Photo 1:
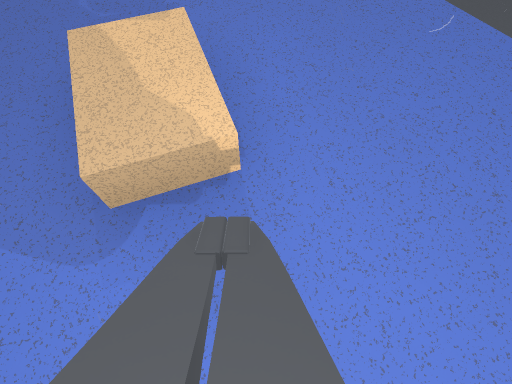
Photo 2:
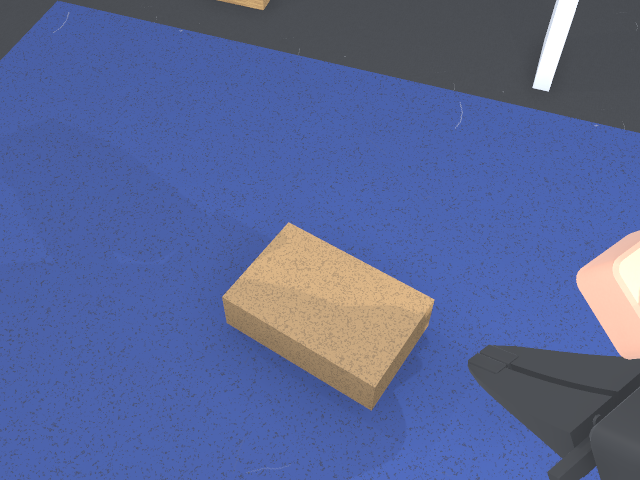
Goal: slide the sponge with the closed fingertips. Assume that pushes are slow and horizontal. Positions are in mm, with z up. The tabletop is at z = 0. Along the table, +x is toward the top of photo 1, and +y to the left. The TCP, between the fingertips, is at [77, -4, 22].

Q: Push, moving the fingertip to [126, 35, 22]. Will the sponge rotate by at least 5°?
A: Yes
